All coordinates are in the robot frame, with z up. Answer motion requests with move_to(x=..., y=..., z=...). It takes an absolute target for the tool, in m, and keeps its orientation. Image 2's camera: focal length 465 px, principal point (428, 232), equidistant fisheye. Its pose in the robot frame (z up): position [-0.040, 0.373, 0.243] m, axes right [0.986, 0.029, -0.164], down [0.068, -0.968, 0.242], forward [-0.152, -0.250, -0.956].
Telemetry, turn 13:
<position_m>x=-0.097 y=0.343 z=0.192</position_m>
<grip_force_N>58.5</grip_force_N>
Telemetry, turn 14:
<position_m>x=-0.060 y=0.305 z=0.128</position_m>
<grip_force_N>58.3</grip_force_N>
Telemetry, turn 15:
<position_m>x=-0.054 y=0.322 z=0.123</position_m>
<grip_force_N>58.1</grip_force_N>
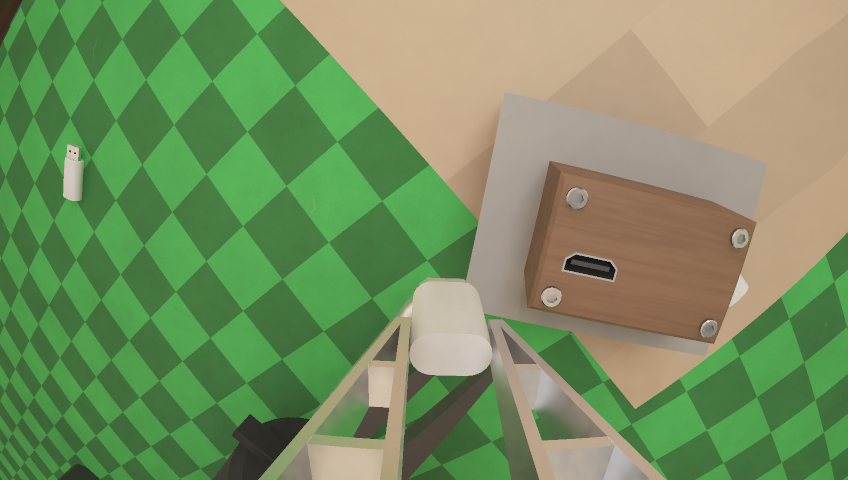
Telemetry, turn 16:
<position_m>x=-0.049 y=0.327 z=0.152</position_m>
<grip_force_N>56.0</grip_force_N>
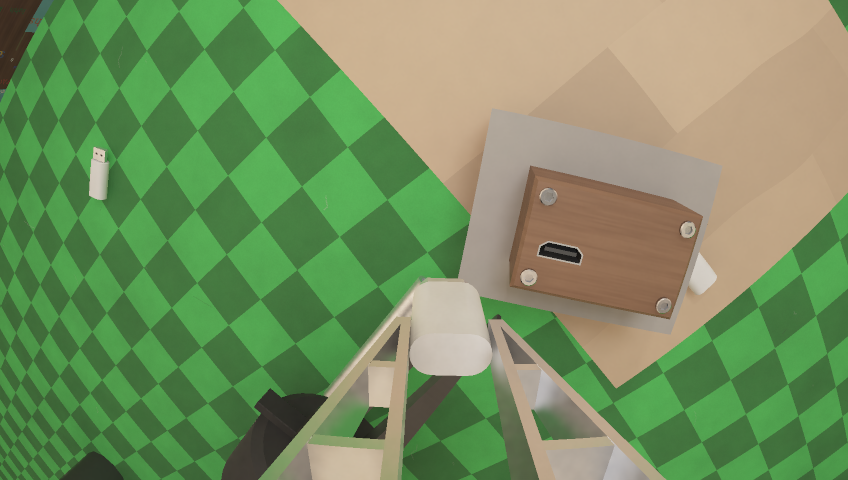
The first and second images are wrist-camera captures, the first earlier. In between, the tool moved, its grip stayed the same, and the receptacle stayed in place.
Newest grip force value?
56.0 N

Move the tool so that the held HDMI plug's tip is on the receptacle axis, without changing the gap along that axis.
move_to(x=-0.014, y=0.330, z=0.152)
